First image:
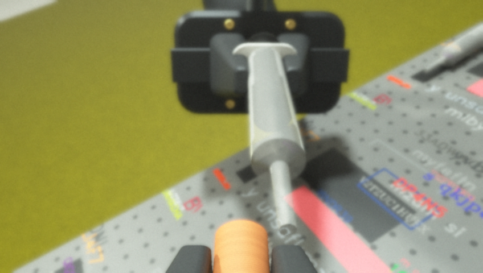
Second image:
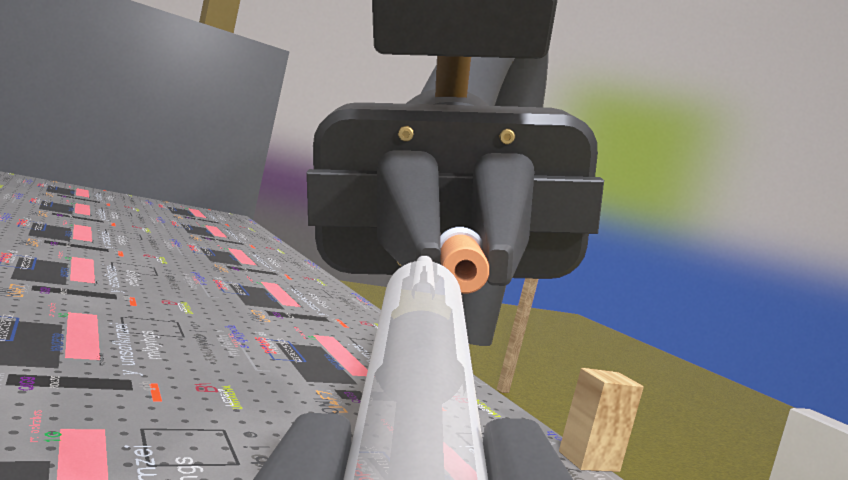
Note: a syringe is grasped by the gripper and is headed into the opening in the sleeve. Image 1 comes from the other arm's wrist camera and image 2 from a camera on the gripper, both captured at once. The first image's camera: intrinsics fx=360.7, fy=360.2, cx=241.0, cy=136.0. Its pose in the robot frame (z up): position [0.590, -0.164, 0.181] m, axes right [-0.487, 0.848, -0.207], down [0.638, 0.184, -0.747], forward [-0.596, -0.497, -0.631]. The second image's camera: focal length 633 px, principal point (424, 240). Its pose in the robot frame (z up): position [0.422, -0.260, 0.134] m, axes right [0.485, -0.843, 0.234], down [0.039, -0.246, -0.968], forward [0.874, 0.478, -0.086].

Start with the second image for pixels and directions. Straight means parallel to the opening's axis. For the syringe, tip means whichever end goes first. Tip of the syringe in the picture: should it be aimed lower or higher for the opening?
lower
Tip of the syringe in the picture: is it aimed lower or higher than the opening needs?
higher
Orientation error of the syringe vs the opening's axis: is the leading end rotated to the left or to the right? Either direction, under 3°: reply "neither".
neither
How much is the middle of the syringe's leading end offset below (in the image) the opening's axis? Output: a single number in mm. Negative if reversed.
-2
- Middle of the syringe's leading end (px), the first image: (287, 230)
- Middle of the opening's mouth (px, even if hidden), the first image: (241, 235)
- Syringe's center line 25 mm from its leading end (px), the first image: (278, 161)
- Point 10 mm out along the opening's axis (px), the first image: (241, 201)
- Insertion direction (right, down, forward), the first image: [0.00, 0.60, -0.80]
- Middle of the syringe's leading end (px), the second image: (424, 263)
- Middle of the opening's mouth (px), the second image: (465, 270)
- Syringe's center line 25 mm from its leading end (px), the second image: (423, 297)
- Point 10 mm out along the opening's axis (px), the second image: (468, 279)
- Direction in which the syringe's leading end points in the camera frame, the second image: [0.01, -0.23, 0.97]
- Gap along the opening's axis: 0 mm
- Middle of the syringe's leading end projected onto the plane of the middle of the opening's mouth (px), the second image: (424, 263)
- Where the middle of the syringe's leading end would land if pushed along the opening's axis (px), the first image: (288, 231)
